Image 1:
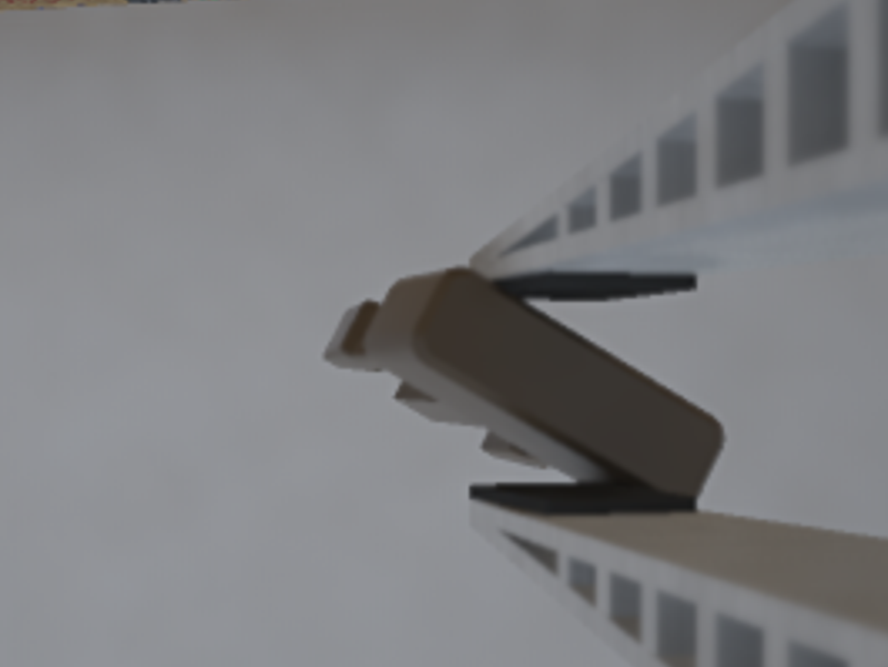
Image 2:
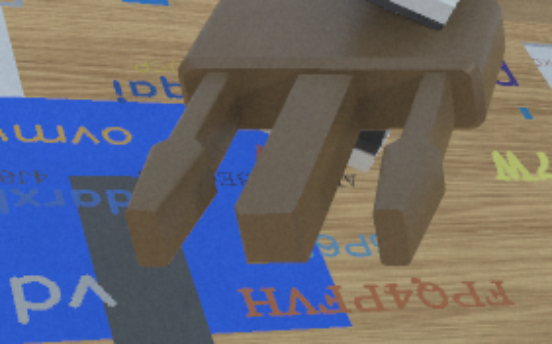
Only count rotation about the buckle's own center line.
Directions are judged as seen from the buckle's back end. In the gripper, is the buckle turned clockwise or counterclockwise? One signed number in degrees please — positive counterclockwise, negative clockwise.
-29

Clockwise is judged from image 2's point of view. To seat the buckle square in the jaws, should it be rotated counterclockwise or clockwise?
clockwise
